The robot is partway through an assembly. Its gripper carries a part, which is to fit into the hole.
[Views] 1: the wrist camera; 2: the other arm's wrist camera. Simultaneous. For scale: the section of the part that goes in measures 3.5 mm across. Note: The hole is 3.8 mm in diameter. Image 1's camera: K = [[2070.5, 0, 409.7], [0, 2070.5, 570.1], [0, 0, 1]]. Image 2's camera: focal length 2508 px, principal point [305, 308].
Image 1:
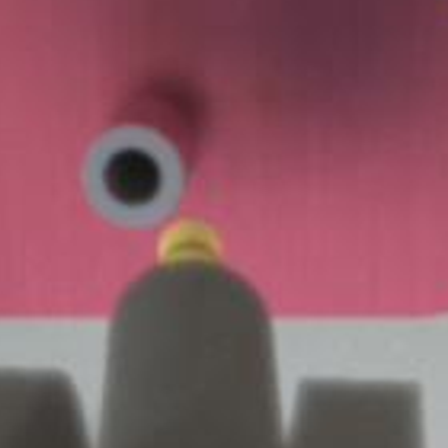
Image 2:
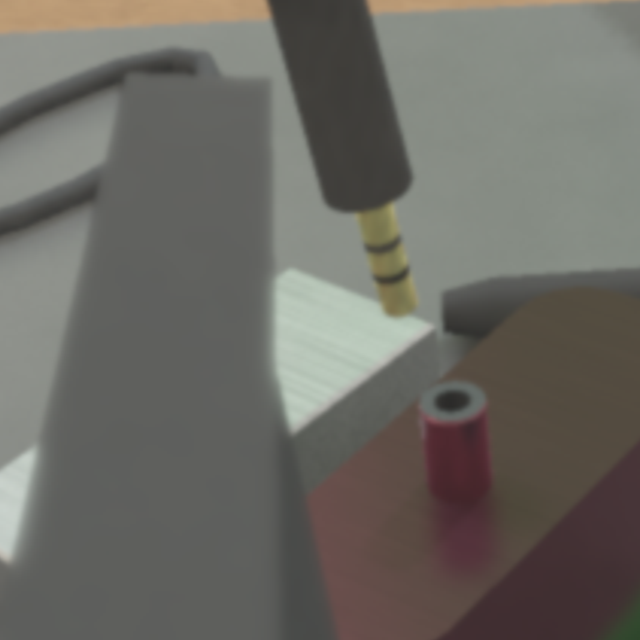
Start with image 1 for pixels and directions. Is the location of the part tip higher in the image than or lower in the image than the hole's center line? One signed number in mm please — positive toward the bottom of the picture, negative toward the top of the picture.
1.2
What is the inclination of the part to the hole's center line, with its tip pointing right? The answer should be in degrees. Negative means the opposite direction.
-5
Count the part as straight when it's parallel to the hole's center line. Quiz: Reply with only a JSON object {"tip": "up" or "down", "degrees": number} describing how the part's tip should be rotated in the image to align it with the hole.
{"tip": "down", "degrees": 6}
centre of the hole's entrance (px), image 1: [132, 177]
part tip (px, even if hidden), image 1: [190, 246]
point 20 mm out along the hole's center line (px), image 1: [88, 254]
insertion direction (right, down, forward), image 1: [0.00, -0.39, 0.92]
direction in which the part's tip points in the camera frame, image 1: [-0.10, -0.47, 0.88]
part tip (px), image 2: [401, 310]
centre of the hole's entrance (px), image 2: [452, 401]
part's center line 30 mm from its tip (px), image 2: [326, 34]
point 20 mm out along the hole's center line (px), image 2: [436, 227]
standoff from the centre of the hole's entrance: 13.2 mm
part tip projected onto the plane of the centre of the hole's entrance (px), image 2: [413, 423]
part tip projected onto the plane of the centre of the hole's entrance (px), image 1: [209, 196]
